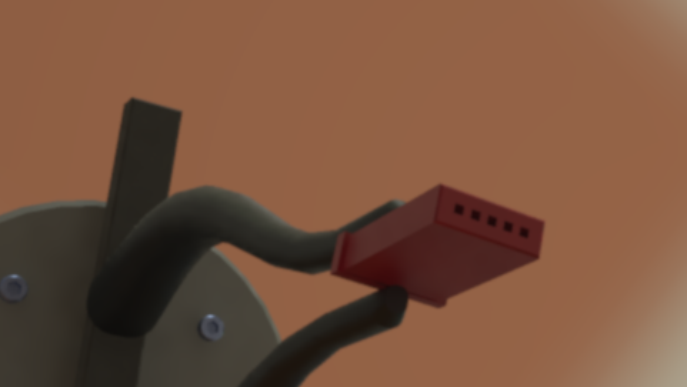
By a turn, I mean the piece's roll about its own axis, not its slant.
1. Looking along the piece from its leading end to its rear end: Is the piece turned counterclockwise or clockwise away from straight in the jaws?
Clockwise
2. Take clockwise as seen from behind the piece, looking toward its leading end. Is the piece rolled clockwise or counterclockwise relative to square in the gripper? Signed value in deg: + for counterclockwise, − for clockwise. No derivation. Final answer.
+5
